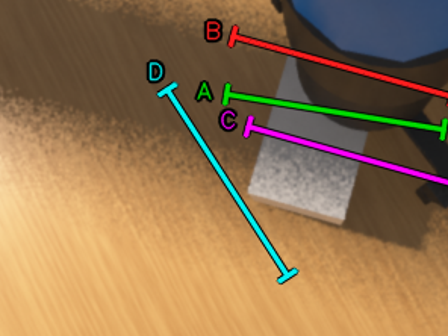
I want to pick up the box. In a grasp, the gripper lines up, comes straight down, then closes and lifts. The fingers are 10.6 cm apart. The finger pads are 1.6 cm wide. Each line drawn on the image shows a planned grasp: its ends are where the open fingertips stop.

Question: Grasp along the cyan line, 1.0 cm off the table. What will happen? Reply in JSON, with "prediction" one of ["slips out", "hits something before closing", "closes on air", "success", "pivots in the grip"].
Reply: {"prediction": "slips out"}
